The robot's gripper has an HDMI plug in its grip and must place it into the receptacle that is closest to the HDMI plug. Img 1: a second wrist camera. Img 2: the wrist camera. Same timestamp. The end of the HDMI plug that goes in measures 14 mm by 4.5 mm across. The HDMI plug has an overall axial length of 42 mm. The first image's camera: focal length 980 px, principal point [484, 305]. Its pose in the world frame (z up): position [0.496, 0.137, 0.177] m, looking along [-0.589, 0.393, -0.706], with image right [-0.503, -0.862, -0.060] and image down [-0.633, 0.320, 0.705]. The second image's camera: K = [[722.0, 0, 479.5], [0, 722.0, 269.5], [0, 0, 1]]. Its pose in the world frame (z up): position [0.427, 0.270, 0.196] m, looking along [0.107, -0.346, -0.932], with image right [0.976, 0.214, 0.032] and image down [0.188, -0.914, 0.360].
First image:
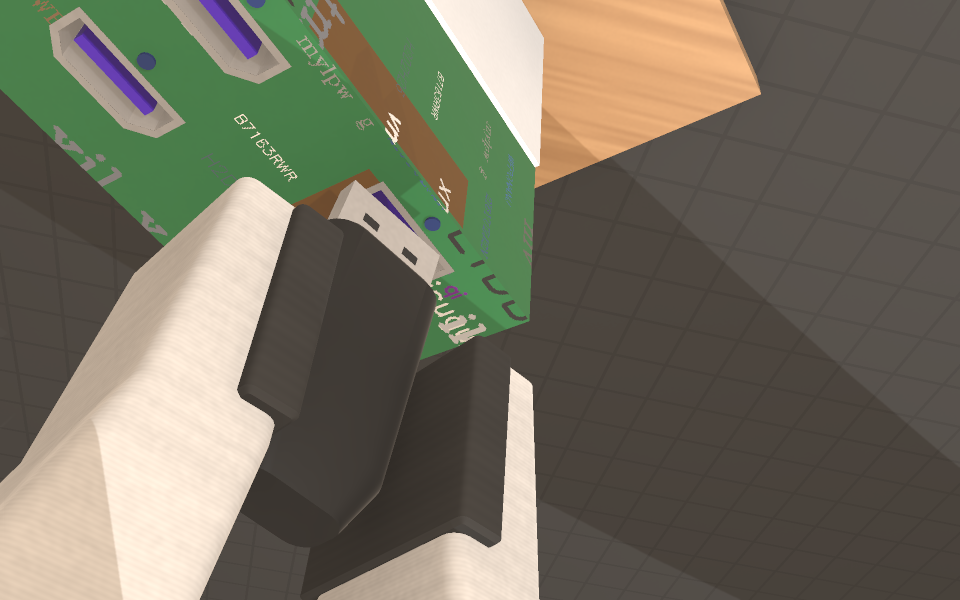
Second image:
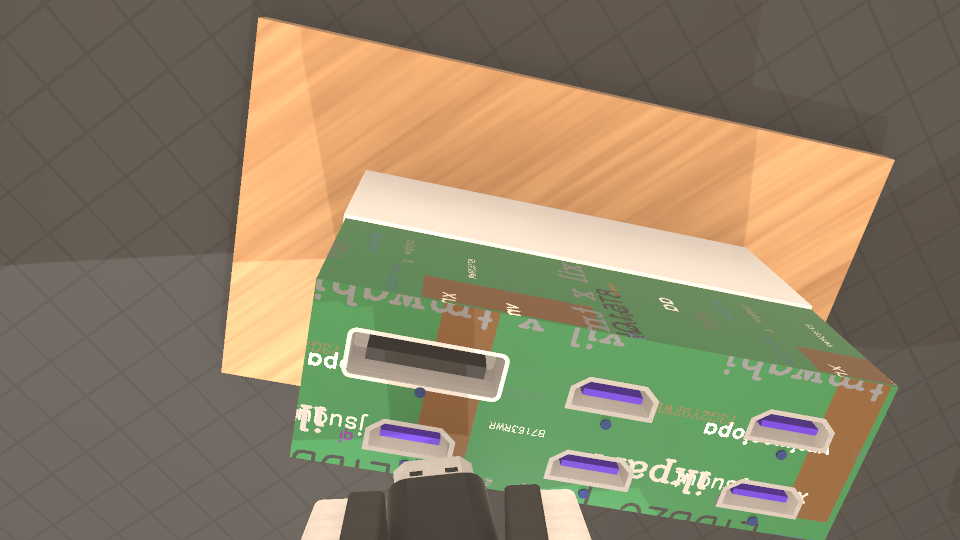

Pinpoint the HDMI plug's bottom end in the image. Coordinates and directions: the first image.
[386, 226]
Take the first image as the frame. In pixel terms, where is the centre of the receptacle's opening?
[396, 237]
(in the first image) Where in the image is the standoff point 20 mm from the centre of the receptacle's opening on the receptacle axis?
[375, 353]
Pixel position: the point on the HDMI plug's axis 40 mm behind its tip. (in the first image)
[282, 492]
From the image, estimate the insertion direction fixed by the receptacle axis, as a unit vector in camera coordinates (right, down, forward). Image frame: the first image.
[0.06, -0.71, 0.71]
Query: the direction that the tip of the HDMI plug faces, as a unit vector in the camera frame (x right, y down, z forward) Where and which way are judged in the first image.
[0.16, -0.66, 0.73]
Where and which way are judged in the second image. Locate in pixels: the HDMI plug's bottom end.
[432, 468]
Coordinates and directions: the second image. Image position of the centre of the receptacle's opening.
[409, 439]
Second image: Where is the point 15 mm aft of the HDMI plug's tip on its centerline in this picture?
[439, 522]
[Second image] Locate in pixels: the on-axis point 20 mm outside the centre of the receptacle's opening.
[402, 513]
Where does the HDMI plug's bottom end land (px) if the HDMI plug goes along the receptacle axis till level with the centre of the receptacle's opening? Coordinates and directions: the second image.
[433, 455]
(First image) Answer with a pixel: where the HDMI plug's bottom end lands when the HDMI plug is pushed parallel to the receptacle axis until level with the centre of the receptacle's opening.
[391, 204]
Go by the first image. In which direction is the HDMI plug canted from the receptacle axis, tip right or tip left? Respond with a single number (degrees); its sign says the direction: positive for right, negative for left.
6
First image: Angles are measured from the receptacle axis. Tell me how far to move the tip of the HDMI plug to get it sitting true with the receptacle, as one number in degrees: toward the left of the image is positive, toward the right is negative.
6°
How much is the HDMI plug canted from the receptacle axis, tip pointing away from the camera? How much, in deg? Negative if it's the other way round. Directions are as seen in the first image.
1
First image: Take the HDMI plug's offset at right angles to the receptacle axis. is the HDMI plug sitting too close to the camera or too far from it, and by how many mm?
too close to the camera, 5 mm
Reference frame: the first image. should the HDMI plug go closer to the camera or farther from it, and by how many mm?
farther from the camera, 5 mm
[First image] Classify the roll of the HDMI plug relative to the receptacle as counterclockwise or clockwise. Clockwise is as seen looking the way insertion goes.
counterclockwise
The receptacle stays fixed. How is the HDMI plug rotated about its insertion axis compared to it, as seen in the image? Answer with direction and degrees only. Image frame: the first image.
counterclockwise 14 degrees
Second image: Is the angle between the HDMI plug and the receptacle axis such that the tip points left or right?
left
